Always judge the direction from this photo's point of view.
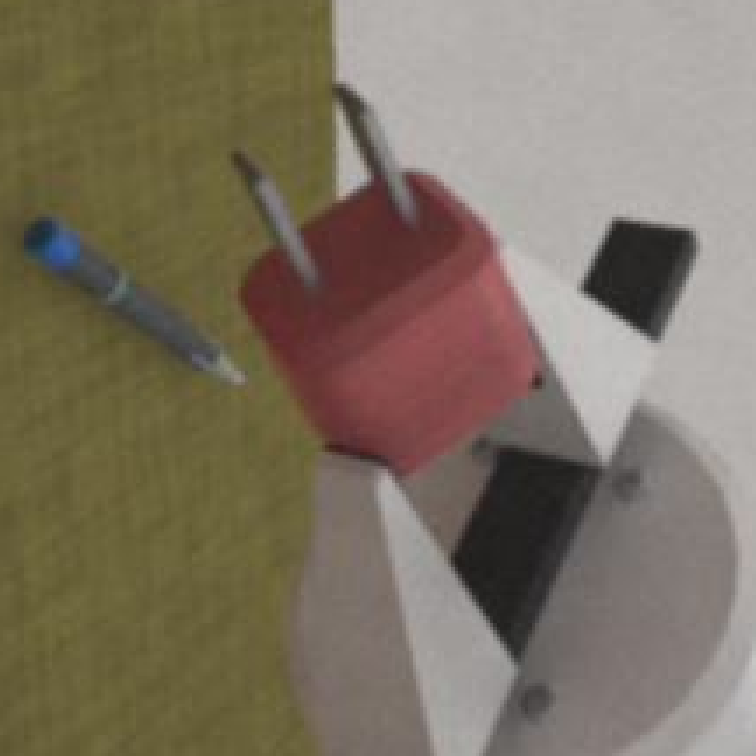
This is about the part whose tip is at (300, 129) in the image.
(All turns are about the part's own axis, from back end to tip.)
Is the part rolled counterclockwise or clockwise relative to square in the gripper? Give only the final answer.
clockwise

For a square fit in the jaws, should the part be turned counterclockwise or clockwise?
counterclockwise
